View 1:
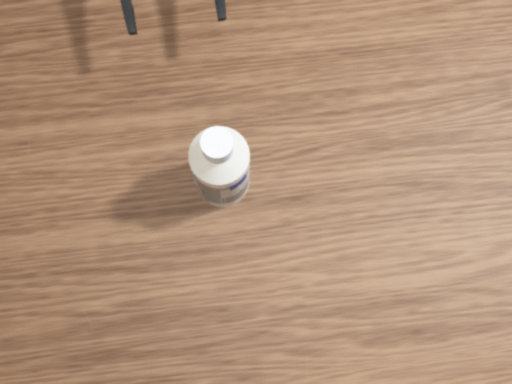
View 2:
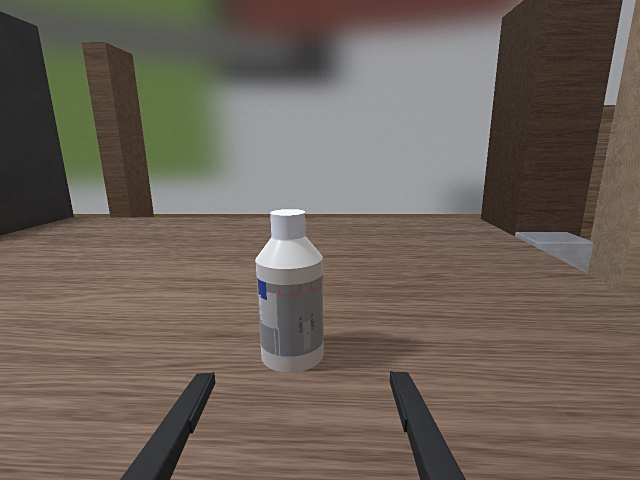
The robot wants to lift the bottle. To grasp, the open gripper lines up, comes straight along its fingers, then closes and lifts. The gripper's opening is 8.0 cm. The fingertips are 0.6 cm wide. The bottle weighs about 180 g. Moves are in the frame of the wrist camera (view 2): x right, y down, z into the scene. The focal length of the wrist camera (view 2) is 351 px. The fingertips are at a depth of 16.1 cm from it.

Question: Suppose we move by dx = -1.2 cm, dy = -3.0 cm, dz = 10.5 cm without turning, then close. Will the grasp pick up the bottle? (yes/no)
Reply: no

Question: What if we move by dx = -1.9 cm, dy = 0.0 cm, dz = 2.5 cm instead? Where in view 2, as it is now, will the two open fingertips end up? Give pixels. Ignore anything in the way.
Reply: [193, 358] and [344, 357]

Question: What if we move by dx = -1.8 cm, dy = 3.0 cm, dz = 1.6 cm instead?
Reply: [188, 423] and [347, 423]
